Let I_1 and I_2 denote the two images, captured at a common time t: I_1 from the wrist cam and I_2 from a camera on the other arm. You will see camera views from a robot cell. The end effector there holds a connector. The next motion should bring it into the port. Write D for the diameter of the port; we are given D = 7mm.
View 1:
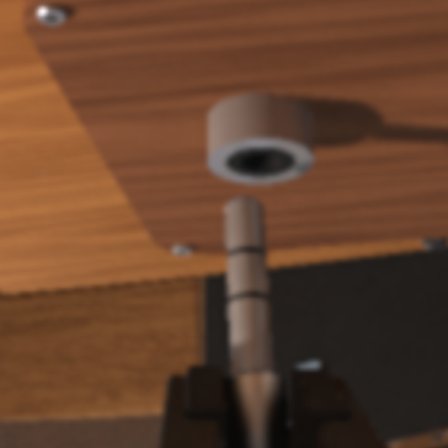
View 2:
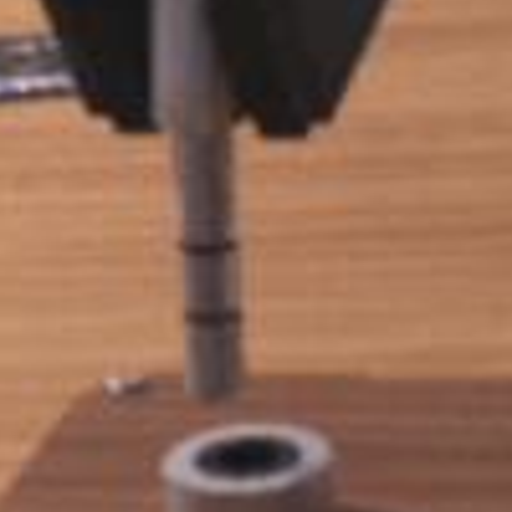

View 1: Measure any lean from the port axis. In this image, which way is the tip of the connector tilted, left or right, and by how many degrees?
Left, 2 degrees
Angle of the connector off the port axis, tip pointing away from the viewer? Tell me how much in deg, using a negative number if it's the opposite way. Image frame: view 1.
0
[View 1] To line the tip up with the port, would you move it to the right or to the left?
Right
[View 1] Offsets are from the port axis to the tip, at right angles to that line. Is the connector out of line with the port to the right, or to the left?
left
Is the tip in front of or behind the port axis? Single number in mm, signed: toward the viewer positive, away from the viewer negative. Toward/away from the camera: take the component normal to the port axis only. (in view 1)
-0.1
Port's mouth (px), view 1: (260, 162)
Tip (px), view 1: (243, 201)
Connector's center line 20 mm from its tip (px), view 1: (250, 319)
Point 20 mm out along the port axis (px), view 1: (263, 276)
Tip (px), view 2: (215, 393)
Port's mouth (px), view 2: (247, 457)
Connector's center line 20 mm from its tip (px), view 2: (206, 211)
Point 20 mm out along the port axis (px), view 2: (232, 277)
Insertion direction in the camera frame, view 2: [0.08, 0.91, 0.40]
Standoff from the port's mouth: 7.0 mm
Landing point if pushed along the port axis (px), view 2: (221, 455)
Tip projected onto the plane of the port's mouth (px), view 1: (243, 163)
